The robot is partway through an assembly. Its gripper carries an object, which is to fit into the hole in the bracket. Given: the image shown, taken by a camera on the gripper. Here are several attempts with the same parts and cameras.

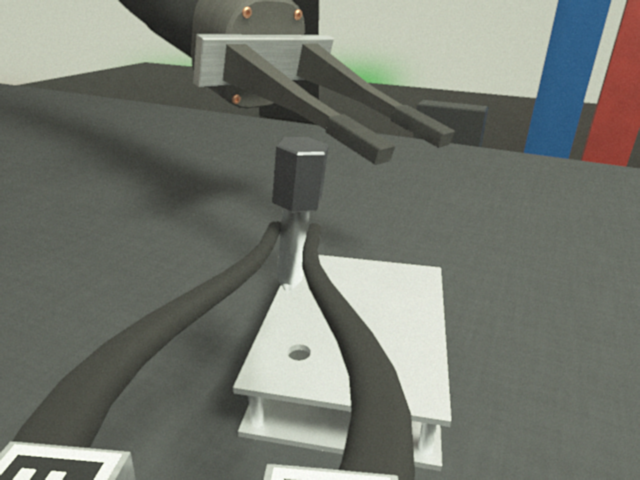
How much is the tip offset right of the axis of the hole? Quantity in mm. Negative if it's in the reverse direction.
-3.5
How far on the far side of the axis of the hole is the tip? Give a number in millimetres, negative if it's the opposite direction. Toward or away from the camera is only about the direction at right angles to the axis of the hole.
1.0
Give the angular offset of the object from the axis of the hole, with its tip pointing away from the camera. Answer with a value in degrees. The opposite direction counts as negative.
1
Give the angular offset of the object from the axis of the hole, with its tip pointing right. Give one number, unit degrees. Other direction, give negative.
-6
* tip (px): (287, 289)
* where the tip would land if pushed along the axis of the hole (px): (289, 350)

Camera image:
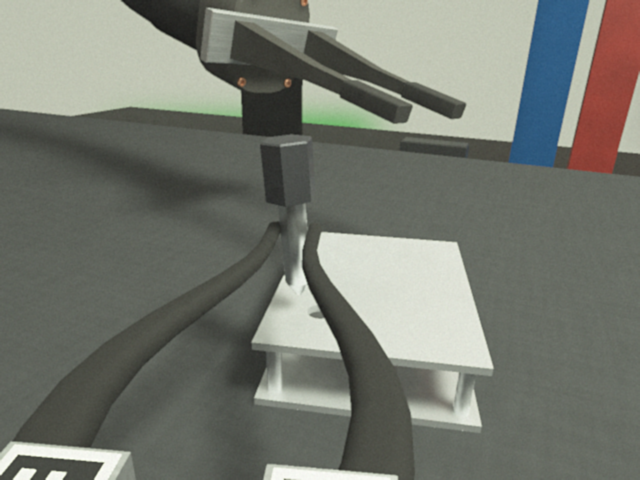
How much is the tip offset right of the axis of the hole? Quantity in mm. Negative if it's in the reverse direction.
-7.1
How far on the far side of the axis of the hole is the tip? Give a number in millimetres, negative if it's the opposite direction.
0.6
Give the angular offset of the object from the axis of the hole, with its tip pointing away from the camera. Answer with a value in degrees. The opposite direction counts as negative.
-1
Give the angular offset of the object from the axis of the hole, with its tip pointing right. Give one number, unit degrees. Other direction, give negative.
4
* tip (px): (299, 293)
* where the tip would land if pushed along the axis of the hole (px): (299, 310)

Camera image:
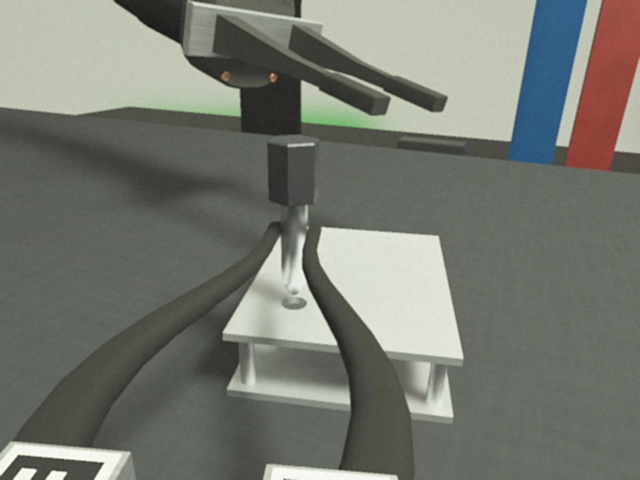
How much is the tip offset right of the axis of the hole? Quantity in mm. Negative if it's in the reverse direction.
0.0
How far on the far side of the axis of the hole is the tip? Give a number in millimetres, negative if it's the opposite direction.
0.0
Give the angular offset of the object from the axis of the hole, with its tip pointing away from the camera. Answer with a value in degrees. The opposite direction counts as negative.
0
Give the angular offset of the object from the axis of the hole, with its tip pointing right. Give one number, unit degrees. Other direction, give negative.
0
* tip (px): (294, 293)
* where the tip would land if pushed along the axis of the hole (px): (294, 303)

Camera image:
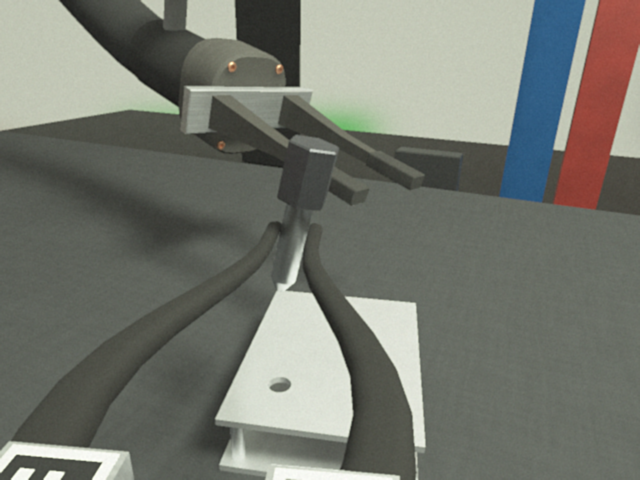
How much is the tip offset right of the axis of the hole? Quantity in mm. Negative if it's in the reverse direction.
0.6
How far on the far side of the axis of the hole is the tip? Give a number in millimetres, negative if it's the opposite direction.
-3.3
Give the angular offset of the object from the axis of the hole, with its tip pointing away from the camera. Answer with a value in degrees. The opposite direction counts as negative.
4
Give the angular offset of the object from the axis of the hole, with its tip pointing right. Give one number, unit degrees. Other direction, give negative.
-12
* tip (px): (279, 290)
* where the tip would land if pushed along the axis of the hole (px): (281, 390)

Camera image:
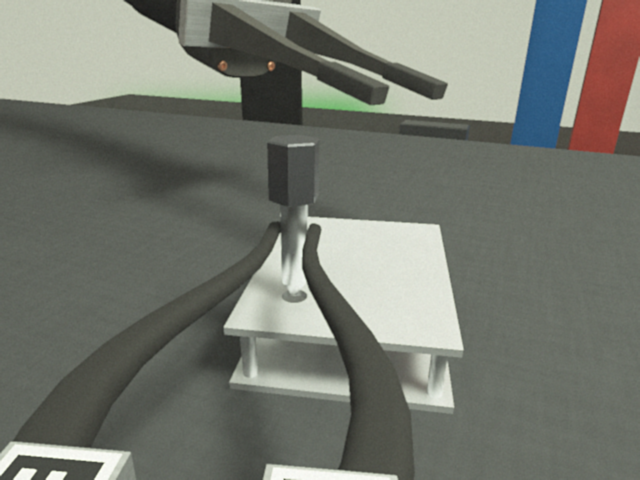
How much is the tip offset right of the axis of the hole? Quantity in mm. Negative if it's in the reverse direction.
-0.2
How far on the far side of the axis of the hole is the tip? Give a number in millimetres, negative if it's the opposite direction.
-1.3
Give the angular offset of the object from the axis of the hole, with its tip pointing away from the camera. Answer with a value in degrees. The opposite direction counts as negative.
-2
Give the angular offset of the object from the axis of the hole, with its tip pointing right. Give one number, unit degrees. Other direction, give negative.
-1
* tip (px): (294, 293)
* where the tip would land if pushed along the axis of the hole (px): (294, 298)

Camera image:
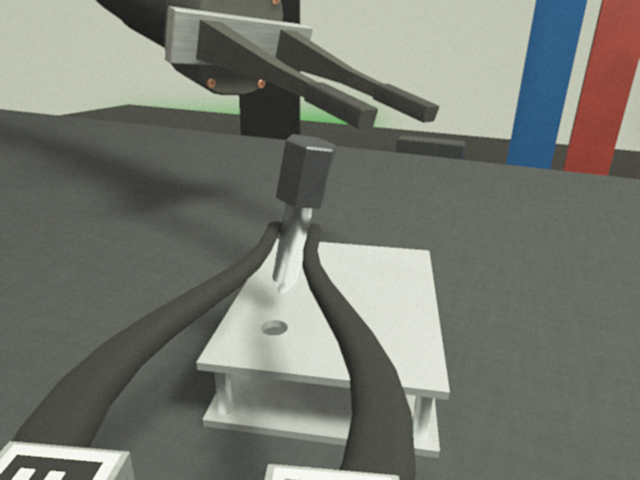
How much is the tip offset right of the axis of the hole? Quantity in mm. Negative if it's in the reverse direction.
2.7
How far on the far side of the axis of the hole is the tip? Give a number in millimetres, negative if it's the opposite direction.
9.7
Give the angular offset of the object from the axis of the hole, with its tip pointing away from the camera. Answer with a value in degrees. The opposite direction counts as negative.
1
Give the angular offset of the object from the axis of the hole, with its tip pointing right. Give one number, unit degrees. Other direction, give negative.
-10
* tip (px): (281, 291)
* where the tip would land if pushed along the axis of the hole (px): (282, 311)

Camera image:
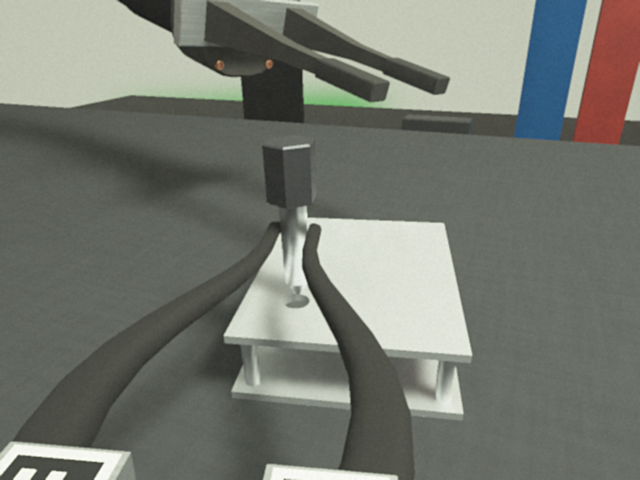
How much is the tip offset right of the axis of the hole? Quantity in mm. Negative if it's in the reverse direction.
0.5
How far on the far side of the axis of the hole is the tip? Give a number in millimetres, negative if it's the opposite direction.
4.1
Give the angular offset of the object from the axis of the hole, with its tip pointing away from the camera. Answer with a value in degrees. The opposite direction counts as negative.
0
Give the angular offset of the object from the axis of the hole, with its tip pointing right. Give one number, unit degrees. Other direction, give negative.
0
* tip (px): (297, 292)
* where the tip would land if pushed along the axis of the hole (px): (297, 294)
